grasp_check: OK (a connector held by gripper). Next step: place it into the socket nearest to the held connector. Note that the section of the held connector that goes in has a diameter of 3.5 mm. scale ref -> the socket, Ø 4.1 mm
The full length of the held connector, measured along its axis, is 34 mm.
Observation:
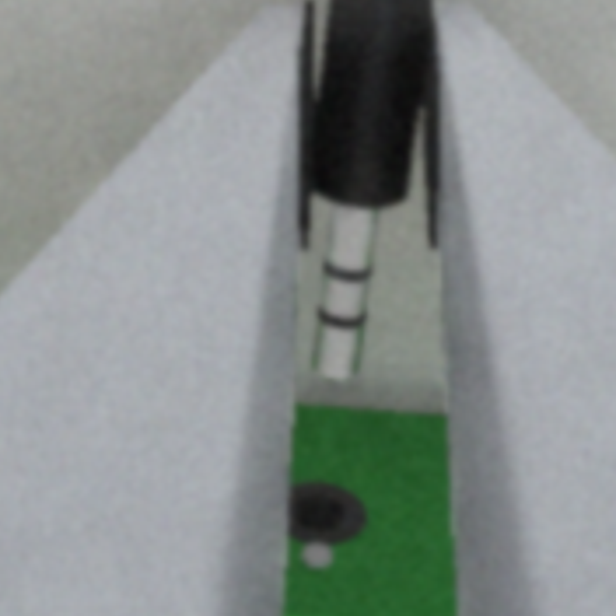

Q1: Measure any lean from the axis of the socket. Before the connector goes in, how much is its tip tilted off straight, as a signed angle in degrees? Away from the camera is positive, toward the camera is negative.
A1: -3.1°
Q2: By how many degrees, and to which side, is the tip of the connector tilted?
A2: 1.9° to the left
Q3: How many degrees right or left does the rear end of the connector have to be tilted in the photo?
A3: 1.9° left.
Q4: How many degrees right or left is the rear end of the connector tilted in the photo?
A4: 1.9° right.
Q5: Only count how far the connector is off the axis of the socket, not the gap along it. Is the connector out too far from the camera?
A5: No
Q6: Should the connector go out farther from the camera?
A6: Yes
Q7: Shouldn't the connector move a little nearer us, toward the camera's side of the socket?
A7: No
